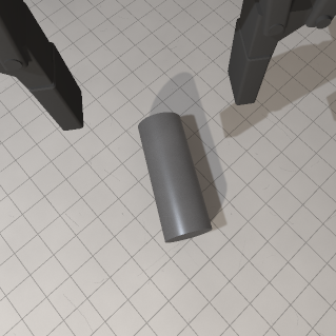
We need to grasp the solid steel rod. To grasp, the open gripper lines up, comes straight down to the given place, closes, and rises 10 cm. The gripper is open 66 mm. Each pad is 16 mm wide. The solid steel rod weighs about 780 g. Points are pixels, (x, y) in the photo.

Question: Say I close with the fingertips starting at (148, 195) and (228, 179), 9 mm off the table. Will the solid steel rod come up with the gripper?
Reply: Yes.
